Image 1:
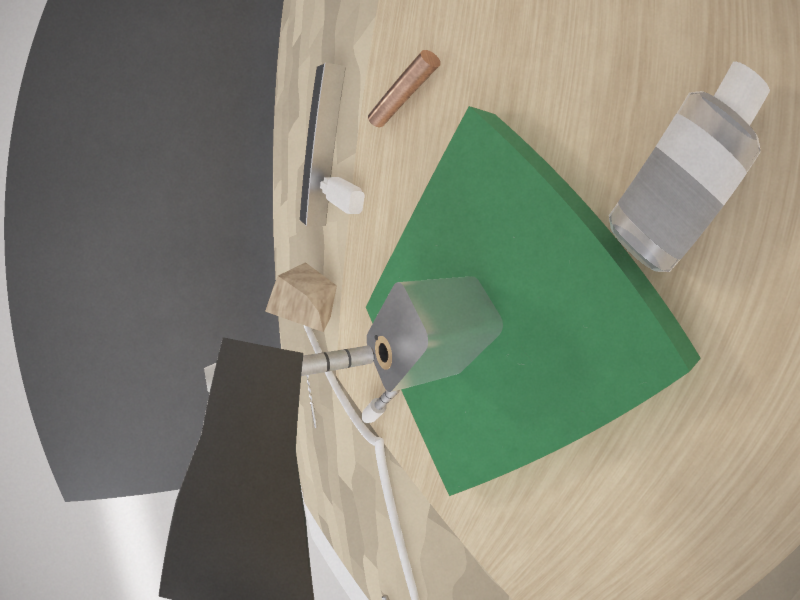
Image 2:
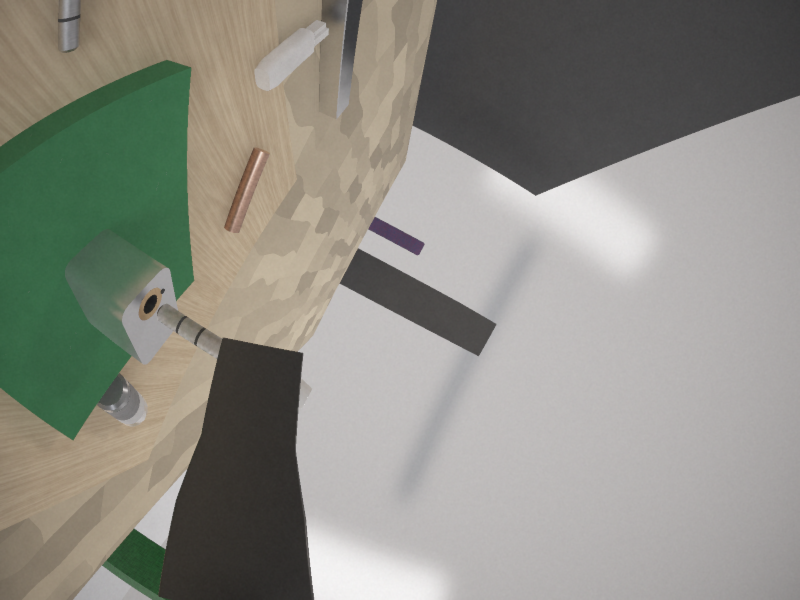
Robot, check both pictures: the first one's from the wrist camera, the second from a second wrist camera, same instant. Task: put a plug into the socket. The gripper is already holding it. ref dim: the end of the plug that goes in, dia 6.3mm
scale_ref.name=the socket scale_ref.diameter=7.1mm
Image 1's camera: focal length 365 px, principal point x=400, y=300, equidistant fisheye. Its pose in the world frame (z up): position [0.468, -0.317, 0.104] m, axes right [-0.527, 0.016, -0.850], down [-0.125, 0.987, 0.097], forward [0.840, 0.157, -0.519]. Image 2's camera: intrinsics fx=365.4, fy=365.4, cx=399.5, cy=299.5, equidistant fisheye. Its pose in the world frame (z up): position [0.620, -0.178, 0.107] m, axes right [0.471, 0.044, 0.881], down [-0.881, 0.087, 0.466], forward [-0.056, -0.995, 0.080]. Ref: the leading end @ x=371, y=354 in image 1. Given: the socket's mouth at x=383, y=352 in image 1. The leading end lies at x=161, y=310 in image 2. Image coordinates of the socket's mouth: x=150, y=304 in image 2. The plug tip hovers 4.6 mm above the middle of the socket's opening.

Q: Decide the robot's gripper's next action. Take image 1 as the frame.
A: It's lined up and straight, so guide it straight in.
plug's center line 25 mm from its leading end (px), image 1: x=301, y=365
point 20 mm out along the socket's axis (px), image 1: x=329, y=362
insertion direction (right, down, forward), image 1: [0.85, -0.10, 0.52]
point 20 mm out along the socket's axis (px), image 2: x=196, y=334
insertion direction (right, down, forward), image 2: [-0.88, -0.47, -0.08]
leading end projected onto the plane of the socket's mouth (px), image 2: x=151, y=304
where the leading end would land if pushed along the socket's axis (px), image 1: x=383, y=351
